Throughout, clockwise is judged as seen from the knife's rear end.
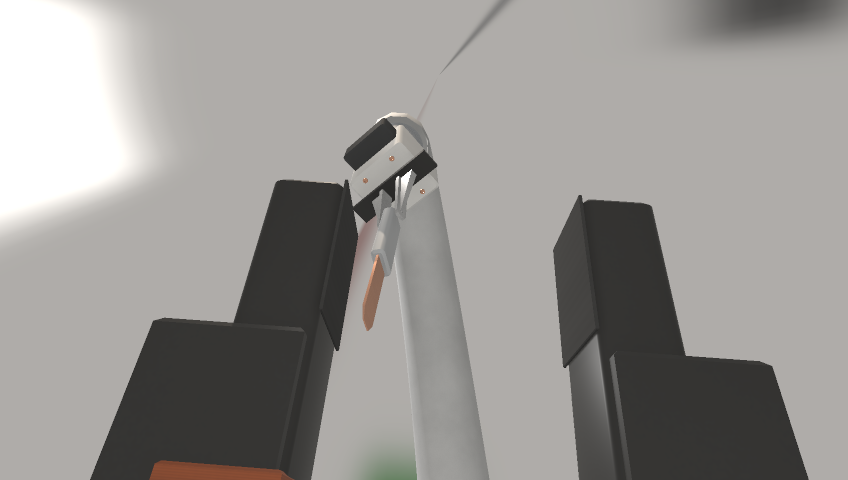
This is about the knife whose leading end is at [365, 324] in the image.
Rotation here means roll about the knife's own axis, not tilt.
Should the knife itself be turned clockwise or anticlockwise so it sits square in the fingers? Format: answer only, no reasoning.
Clockwise
